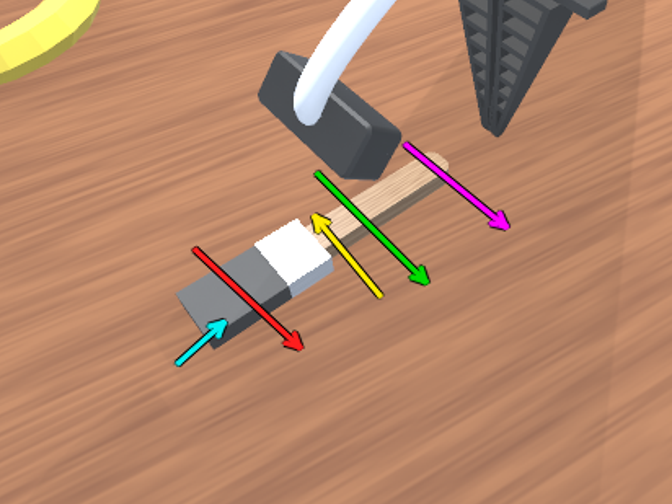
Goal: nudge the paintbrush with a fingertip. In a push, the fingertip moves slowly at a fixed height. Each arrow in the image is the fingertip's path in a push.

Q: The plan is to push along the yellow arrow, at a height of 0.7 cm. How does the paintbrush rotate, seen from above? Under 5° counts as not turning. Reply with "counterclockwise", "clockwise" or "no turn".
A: counterclockwise
